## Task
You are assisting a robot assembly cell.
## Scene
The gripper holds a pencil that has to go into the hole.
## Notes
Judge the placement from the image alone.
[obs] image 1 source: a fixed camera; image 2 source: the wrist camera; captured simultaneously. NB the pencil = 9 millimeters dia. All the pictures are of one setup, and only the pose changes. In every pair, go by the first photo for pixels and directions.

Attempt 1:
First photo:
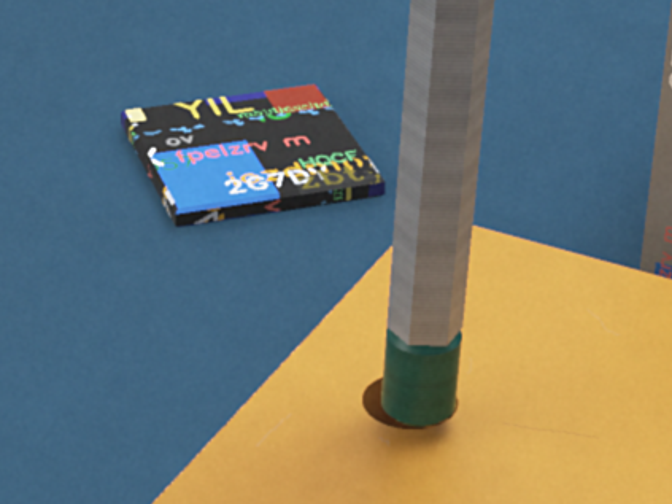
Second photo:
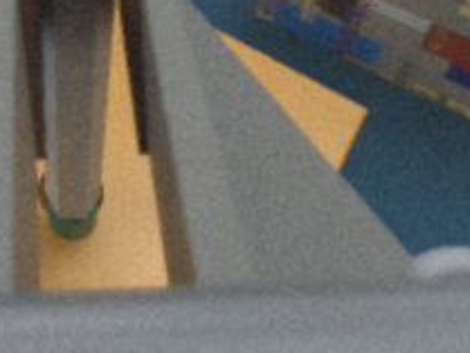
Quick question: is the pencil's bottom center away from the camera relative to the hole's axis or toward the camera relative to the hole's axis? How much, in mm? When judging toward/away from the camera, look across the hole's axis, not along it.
Toward, 4.7 mm

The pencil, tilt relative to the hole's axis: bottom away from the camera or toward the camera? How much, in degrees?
0°

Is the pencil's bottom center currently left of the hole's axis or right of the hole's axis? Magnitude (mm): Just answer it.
Right, 1.0 mm

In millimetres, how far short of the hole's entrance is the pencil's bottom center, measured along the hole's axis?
2.2 mm

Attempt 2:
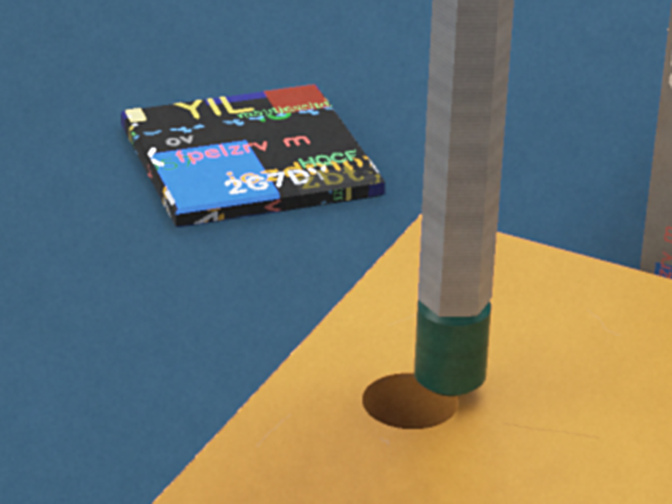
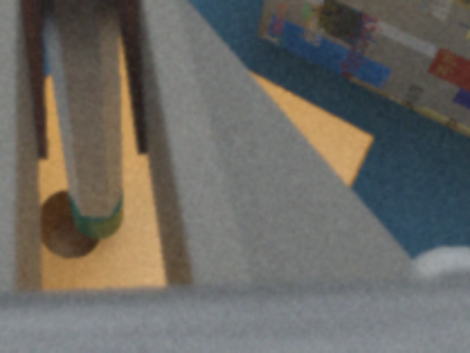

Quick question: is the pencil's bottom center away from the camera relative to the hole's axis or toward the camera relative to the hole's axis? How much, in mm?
Away, 1.9 mm

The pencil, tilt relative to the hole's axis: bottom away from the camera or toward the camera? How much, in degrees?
0°

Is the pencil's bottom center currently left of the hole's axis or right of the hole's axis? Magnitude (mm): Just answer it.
Right, 4.7 mm

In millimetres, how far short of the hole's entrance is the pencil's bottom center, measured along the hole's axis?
2.1 mm

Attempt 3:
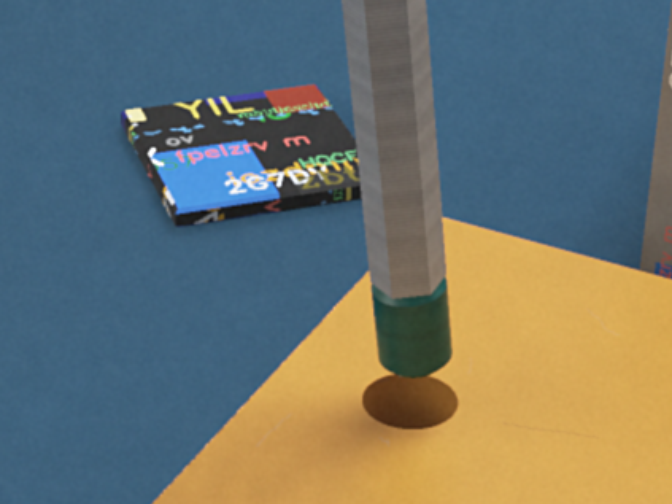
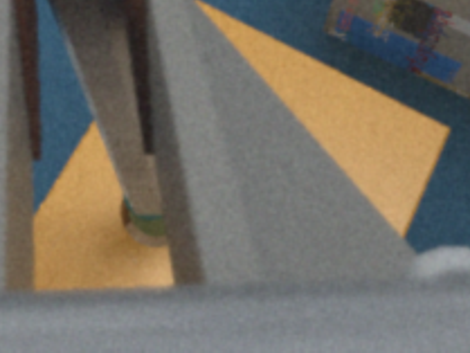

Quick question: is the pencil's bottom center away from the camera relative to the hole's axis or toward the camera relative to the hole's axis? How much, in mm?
Toward, 1.9 mm

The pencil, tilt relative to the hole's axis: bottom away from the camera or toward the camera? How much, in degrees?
Away, 2°

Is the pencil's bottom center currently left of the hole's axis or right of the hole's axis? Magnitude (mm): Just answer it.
Right, 0.5 mm

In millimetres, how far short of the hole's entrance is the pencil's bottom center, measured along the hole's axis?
7.3 mm

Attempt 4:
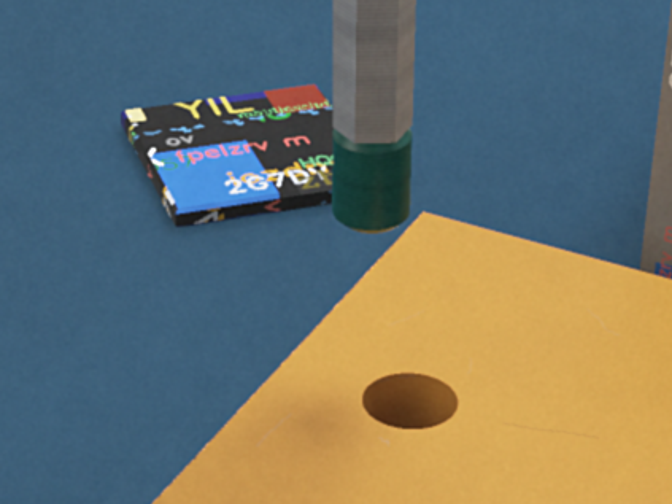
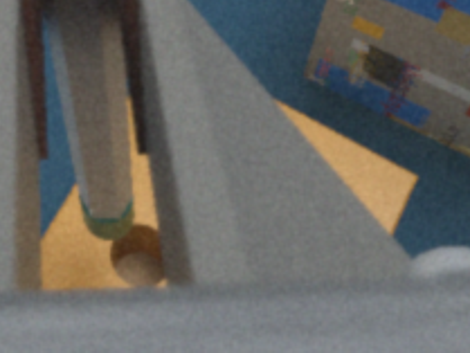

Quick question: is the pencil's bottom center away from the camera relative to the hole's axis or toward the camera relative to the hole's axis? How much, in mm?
Toward, 0.9 mm

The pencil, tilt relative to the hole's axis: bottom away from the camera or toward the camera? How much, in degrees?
0°

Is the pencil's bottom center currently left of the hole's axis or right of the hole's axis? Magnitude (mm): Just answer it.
Left, 5.5 mm

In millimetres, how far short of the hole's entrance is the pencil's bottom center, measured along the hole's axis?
26.3 mm

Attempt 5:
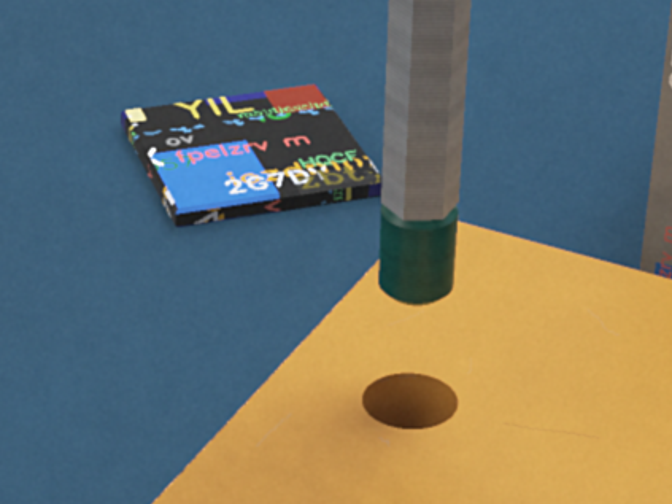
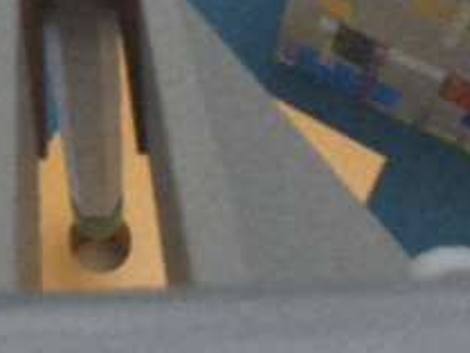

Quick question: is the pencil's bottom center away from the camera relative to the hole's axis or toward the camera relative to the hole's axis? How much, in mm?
0.0 mm

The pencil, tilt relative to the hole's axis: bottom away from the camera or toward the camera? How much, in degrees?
0°

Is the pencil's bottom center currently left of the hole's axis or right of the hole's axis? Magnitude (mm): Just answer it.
0.0 mm

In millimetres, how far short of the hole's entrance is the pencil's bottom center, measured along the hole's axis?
16.2 mm
